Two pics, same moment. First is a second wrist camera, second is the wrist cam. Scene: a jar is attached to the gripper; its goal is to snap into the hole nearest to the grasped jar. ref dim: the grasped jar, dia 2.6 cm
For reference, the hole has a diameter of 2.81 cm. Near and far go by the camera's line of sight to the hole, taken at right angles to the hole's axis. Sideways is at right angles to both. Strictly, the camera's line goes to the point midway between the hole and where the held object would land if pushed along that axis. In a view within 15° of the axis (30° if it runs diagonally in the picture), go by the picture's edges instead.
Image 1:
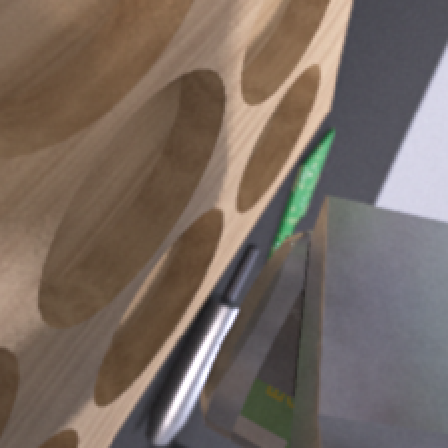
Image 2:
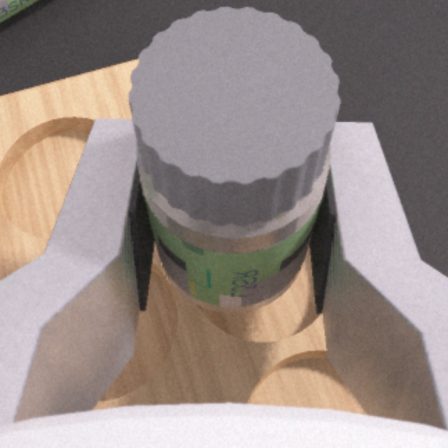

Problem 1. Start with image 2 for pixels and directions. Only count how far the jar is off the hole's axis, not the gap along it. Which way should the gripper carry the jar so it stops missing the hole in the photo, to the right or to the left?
It should carry it to the right.
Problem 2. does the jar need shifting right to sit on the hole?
yes
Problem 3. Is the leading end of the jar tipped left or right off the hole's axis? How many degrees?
0°
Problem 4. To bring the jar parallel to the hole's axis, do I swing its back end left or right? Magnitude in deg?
0°
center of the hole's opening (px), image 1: (166, 301)
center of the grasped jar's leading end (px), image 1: (249, 315)
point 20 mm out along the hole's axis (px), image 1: (293, 372)
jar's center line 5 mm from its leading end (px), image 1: (282, 333)
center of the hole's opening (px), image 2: (261, 266)
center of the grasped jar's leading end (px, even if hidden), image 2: (232, 242)
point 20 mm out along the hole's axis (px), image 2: (265, 226)
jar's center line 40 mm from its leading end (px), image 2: (233, 128)
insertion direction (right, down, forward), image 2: [0.00, 0.52, 0.85]
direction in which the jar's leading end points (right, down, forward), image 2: [0.00, 0.52, 0.85]
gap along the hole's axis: 12 mm
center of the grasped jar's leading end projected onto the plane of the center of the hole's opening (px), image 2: (231, 265)
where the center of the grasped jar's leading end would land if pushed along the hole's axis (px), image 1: (174, 274)
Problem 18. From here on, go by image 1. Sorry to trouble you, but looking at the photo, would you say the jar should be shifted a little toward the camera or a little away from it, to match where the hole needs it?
away
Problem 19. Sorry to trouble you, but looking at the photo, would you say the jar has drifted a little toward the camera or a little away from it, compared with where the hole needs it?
toward
